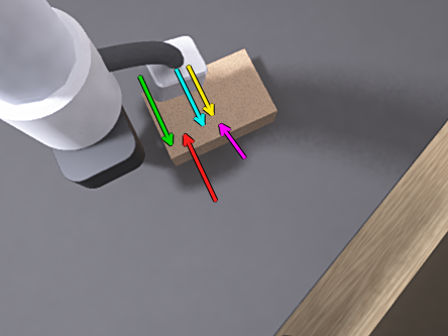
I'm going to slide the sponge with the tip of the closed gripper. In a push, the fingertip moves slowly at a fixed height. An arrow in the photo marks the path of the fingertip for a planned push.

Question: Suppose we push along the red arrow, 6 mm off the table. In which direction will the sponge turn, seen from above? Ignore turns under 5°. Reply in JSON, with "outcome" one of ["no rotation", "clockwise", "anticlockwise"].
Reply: {"outcome": "clockwise"}
